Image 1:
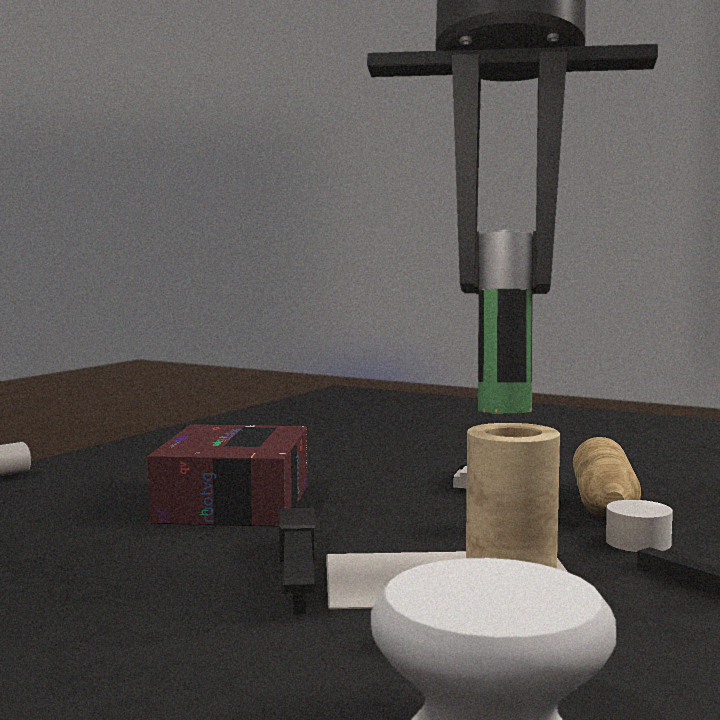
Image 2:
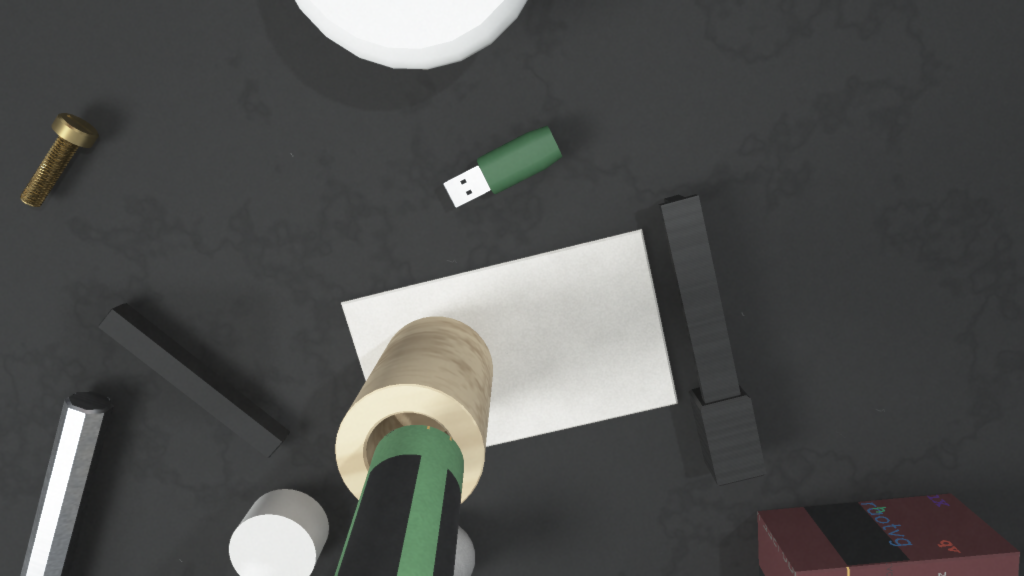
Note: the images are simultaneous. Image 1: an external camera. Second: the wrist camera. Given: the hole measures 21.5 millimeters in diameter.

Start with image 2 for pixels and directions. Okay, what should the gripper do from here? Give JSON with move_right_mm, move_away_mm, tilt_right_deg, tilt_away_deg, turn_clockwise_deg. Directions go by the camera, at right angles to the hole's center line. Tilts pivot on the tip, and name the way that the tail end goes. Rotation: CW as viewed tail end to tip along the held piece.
{"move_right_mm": -2.7, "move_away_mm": 2.9, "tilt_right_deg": -3, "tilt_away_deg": -6, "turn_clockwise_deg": 0}
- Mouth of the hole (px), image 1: (513,431)
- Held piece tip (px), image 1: (504,411)
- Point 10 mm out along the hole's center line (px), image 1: (513,406)
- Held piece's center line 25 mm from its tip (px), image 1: (505,348)
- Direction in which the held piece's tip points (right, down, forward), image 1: [0.00, 1.00, 0.02]
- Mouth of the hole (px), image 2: (409,454)
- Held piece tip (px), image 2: (418,463)
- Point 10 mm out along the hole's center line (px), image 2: (402,475)
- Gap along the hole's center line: 8.0 mm
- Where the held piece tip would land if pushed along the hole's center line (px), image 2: (423,447)
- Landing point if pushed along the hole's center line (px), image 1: (504,432)
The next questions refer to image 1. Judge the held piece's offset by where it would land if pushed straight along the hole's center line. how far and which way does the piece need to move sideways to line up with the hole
3.5 mm right
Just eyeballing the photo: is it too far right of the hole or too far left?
It's too far left.
